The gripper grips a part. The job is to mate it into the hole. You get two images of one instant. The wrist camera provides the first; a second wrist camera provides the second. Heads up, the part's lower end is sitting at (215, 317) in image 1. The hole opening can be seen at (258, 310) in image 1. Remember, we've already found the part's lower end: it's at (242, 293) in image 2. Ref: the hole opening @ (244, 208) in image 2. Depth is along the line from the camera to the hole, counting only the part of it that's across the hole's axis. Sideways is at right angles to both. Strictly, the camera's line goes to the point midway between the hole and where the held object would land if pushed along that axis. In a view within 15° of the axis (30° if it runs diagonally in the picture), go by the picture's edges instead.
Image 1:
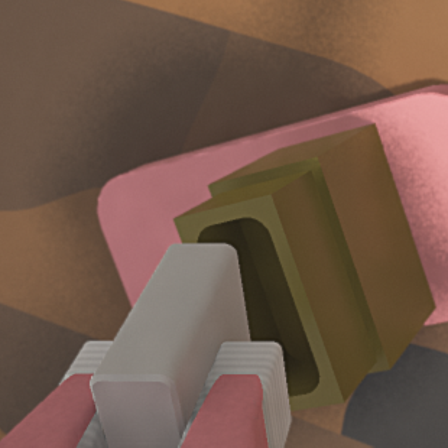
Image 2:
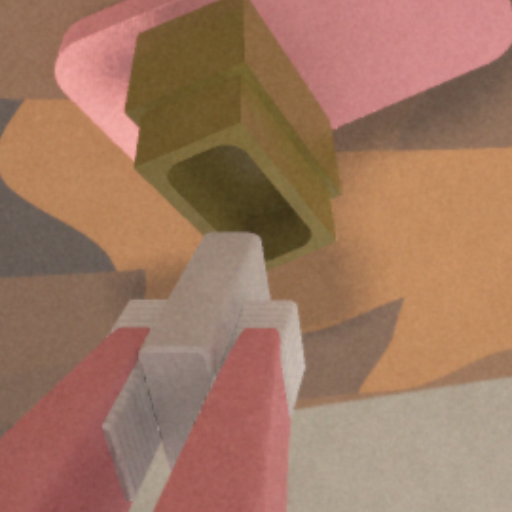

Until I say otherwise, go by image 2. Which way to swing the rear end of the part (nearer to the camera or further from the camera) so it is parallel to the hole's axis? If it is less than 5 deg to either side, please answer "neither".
further
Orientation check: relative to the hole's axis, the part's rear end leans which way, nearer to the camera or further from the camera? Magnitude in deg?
nearer, 11 deg
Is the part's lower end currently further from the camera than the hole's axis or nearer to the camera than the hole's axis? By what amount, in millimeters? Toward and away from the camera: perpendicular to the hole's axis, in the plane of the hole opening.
further, 6.4 mm
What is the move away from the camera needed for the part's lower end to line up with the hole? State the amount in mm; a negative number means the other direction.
-6.4
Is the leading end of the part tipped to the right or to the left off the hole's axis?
right
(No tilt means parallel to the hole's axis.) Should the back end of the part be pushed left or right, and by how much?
Right, 17°
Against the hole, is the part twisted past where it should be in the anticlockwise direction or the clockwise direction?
clockwise
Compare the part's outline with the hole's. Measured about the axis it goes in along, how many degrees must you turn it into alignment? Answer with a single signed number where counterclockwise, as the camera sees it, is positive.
+20 degrees
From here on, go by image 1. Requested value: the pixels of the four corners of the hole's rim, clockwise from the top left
(190, 230), (262, 212), (326, 390), (254, 402)
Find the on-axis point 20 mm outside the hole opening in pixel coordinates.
(183, 373)
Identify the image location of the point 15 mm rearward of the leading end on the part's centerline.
(180, 394)
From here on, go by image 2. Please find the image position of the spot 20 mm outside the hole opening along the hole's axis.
(246, 298)
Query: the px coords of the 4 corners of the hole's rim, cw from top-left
(157, 171), (234, 138), (318, 239), (253, 267)
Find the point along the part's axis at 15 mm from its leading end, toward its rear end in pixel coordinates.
(213, 360)
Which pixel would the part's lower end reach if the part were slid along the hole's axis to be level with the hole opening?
(241, 231)
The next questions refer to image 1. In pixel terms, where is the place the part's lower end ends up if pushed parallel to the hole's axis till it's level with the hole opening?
(265, 277)
